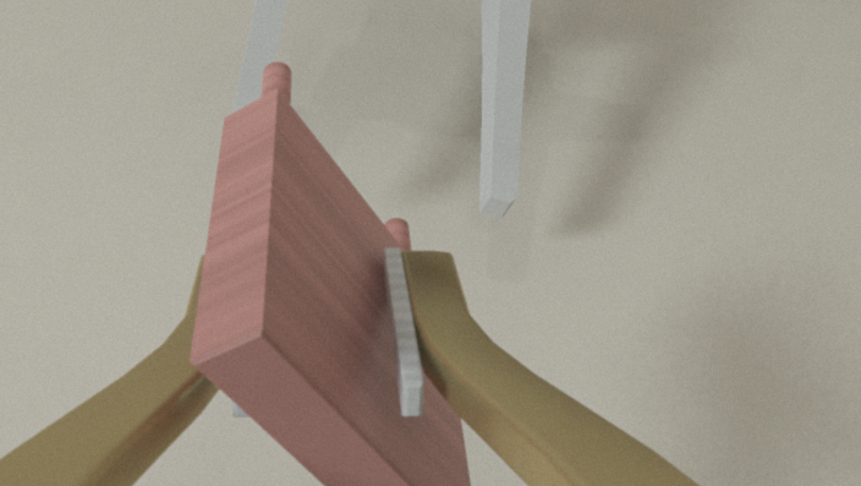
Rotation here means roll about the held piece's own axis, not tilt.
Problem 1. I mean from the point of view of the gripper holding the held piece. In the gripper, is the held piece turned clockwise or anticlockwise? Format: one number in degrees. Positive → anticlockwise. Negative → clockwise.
32

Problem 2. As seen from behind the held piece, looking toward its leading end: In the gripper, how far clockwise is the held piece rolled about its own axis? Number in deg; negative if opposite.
-32

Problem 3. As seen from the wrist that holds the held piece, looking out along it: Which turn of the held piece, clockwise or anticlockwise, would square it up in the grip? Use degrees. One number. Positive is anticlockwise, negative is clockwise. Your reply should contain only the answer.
-32
